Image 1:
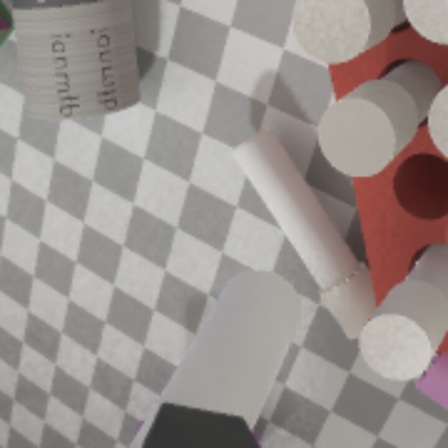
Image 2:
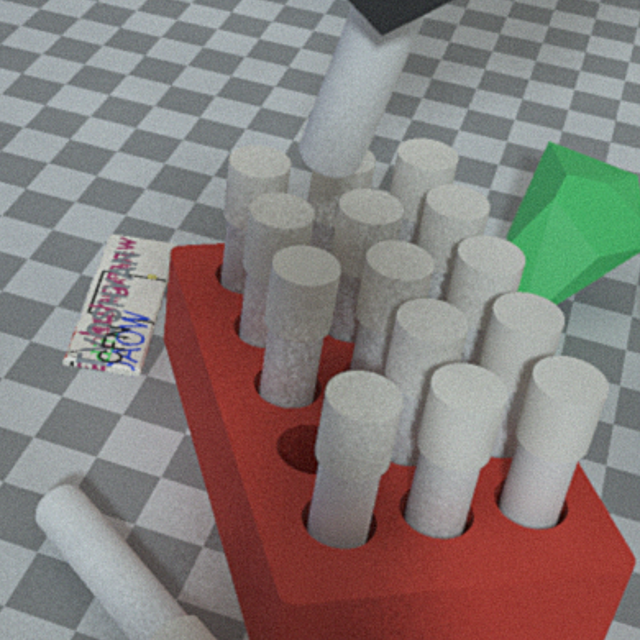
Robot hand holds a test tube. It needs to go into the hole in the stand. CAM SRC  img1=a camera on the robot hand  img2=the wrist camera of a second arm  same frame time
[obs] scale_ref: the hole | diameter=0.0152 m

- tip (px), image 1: (264, 300)
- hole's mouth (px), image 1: (426, 187)
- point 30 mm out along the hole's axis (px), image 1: (383, 241)
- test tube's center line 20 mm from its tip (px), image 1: (218, 390)
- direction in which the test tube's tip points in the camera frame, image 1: [0.40, -0.38, 0.84]
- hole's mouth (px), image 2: (312, 449)
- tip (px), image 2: (328, 158)
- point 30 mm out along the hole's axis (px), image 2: (331, 339)
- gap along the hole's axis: 68.0 mm
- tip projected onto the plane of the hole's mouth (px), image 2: (285, 429)
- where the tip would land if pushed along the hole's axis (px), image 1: (402, 160)
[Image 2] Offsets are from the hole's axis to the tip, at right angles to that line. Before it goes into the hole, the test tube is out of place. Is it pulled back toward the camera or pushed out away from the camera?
Pushed out
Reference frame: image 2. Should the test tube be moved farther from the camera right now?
No
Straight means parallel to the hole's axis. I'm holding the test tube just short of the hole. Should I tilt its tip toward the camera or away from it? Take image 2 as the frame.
Toward the camera.
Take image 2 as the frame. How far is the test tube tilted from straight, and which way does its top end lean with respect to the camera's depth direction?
7 degrees, top end toward the camera
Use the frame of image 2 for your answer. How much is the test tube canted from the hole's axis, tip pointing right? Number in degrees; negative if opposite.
-11
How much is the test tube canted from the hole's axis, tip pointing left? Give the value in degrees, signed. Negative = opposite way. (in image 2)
11
